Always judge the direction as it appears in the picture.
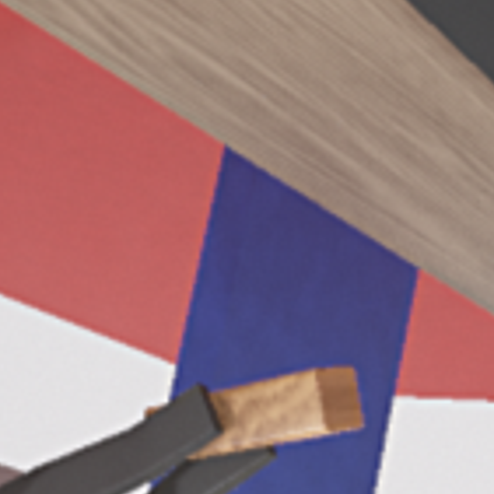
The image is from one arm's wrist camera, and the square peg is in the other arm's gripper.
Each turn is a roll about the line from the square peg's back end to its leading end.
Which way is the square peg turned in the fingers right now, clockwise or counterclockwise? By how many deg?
counterclockwise, 19°

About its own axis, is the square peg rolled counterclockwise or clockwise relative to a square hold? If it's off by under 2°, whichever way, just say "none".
counterclockwise
